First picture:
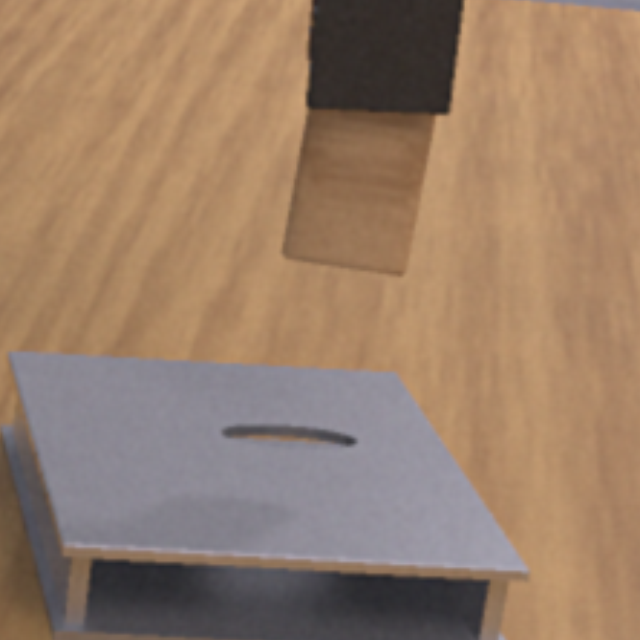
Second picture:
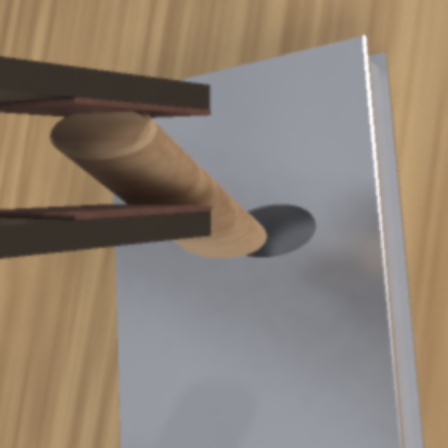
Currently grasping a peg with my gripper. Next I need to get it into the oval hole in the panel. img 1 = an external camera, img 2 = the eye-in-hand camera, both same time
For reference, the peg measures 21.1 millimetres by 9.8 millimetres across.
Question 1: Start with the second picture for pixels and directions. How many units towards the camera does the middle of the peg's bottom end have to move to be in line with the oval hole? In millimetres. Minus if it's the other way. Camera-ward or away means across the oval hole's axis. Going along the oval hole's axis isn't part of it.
-5.7
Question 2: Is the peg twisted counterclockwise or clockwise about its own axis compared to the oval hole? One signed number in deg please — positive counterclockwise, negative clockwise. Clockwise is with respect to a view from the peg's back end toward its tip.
-9
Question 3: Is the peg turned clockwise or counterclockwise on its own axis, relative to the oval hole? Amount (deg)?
Clockwise, 9°
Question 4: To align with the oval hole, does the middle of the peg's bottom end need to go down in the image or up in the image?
Up
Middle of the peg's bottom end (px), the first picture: (342,267)
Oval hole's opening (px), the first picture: (288,436)
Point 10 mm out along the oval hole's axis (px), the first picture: (296,381)
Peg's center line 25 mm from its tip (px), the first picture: (370,117)
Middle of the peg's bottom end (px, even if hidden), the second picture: (221,237)
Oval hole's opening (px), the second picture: (269,230)
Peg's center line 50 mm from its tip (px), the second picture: (102,133)
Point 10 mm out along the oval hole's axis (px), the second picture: (251,225)
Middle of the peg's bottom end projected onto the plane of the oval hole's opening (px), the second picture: (285,254)
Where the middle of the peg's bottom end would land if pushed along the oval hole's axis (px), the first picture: (316,449)
